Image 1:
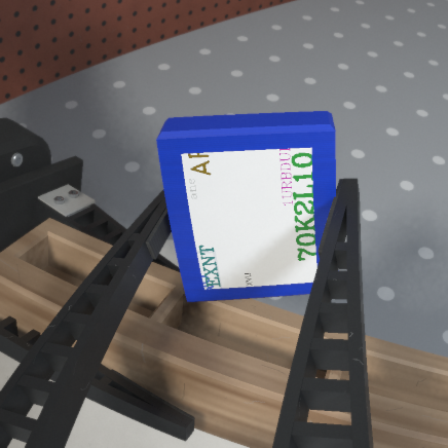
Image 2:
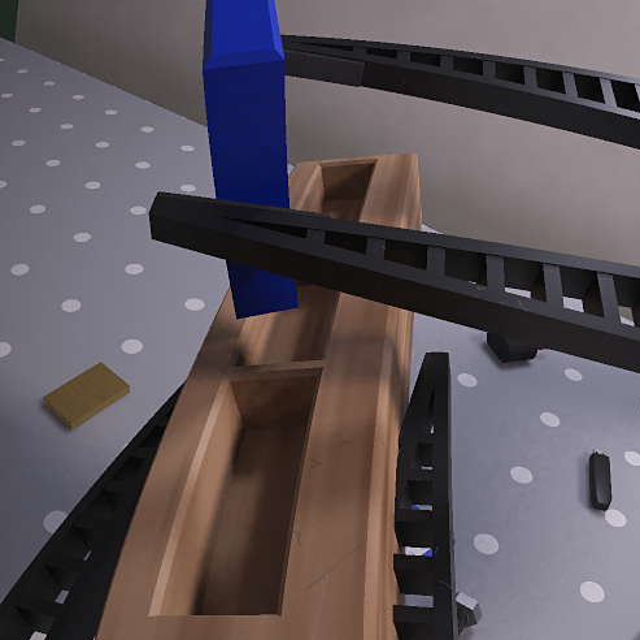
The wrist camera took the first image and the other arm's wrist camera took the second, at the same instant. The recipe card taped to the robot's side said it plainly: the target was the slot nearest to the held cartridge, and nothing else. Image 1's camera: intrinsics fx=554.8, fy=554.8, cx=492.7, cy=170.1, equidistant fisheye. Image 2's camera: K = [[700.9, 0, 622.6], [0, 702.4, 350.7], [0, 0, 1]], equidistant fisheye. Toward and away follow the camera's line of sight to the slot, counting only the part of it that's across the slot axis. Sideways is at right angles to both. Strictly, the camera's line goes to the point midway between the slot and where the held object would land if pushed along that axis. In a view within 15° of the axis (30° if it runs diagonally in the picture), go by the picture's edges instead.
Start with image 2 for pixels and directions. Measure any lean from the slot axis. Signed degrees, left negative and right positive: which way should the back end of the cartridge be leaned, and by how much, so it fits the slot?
-4°
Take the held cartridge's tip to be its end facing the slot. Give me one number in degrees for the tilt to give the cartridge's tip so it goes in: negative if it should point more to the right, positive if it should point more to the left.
-4°
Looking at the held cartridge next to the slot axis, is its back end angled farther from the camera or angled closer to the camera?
closer
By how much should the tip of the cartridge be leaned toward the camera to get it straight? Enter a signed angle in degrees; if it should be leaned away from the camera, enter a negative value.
16°
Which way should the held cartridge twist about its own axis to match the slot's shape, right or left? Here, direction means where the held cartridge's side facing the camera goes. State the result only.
left
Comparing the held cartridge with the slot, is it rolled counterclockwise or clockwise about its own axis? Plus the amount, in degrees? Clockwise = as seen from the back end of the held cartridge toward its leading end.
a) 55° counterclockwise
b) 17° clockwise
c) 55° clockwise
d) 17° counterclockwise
d
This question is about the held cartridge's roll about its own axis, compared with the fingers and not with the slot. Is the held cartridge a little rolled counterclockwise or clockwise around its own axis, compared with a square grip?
counterclockwise
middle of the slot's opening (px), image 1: [249, 333]
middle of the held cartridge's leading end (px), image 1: [262, 287]
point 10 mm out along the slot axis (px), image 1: [254, 303]
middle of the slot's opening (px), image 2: [298, 290]
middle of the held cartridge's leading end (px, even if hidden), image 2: [256, 242]
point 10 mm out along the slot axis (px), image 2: [289, 244]
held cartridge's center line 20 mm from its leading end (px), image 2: [246, 152]
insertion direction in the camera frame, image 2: [-0.06, 0.82, 0.58]
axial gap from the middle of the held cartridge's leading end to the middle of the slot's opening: 11.1 mm
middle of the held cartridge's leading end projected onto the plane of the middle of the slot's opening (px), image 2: [267, 292]
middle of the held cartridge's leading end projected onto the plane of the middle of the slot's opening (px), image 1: [257, 320]
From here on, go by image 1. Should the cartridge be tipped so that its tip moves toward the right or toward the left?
Its tip should move toward the left.
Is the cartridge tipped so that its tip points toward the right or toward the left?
Its tip points toward the right.
